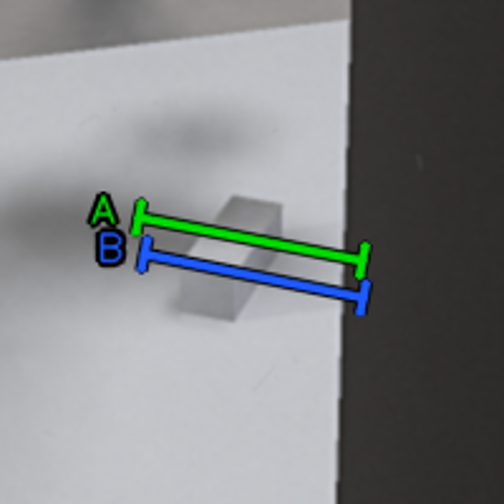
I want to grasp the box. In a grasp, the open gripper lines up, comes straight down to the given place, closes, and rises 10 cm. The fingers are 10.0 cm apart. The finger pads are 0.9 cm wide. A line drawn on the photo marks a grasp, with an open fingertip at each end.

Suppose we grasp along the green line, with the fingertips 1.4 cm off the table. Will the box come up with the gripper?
Yes.
